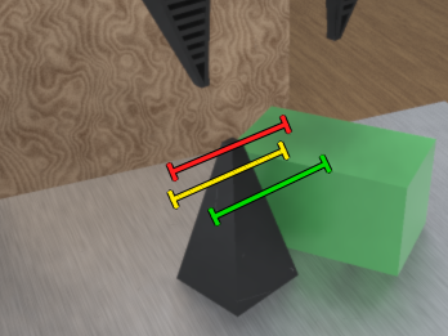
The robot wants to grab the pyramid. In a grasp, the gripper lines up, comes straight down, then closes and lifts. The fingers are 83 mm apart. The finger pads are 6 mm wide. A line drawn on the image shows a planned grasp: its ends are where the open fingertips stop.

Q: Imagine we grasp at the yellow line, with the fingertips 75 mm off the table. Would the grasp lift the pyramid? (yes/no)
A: yes
